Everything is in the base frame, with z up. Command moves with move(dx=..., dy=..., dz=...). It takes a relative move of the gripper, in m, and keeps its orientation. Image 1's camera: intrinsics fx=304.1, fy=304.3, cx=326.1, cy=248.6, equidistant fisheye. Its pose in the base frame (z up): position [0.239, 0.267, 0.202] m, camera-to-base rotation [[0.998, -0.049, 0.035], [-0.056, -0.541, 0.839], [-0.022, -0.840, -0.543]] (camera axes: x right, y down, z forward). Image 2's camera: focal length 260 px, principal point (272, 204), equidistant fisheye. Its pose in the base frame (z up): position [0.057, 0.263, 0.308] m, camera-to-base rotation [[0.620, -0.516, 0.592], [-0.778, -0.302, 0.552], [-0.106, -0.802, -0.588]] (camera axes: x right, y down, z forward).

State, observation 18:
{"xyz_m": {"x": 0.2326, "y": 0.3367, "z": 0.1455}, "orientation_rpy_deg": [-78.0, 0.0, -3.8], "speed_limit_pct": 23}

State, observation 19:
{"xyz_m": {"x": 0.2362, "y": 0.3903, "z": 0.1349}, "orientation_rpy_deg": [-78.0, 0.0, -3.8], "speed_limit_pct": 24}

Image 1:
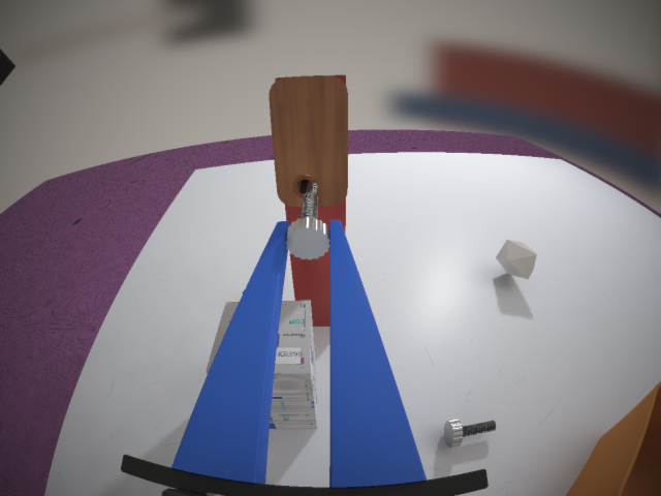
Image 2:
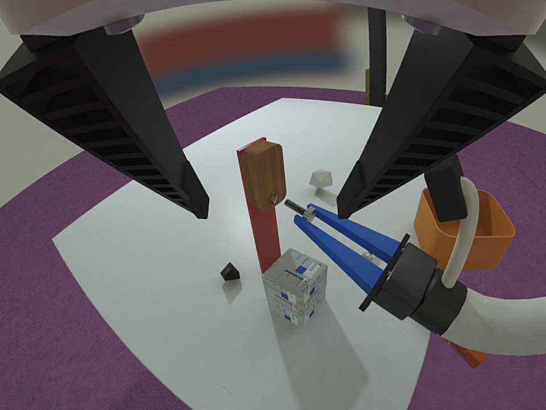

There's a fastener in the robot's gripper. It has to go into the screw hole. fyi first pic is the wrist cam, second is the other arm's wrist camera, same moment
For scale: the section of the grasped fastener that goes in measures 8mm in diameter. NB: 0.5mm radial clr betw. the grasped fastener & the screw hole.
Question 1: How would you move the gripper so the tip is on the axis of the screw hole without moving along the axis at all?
move(dx=-0.0039, dy=0.0003, dz=0.0002)
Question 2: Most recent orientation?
[-78.0, 0.0, -3.8]
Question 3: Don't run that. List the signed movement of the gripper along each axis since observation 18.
{"x": 0.0036, "y": 0.0536, "z": -0.0106}
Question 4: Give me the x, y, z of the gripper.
{"x": 0.2362, "y": 0.3903, "z": 0.1349}
